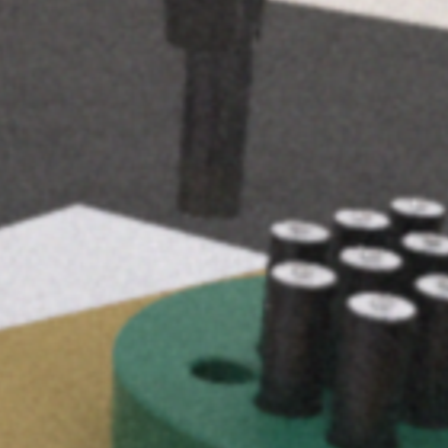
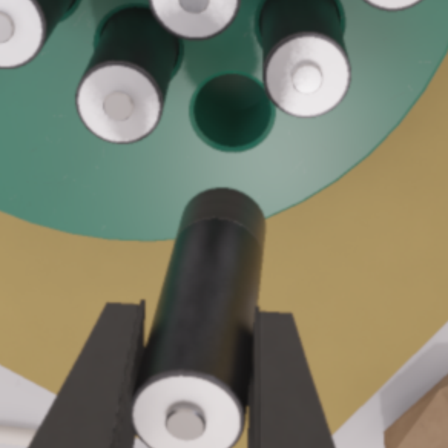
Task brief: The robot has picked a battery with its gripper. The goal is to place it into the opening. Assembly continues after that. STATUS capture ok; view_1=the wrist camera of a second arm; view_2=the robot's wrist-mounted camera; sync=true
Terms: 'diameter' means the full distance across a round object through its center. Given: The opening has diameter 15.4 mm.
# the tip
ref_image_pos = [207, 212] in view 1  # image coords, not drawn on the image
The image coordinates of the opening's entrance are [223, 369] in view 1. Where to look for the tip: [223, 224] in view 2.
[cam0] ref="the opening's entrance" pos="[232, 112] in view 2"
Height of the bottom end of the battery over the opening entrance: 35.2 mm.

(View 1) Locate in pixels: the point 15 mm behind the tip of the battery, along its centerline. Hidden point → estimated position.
[213, 139]
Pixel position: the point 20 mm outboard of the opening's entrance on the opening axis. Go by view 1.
[229, 285]
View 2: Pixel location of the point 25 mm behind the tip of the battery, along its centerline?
[208, 306]
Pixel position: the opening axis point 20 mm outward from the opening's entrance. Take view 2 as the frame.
[229, 154]
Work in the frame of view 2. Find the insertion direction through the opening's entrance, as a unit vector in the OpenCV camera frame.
[0.00, -0.52, 0.86]
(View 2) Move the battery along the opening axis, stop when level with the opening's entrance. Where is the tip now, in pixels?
[229, 140]
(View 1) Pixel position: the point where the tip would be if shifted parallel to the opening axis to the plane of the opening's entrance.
[198, 365]
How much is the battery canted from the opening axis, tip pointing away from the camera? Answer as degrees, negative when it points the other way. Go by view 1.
-3
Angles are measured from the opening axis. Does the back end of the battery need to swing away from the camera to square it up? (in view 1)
No
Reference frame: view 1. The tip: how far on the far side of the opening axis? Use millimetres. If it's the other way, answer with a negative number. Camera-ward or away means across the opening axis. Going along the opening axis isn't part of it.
1.7
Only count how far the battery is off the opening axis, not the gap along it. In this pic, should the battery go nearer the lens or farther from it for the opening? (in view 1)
Nearer
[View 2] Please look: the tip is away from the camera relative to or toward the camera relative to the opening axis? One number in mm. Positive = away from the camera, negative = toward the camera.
6.0
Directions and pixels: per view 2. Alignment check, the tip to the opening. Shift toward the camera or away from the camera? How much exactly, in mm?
toward, 6.0 mm
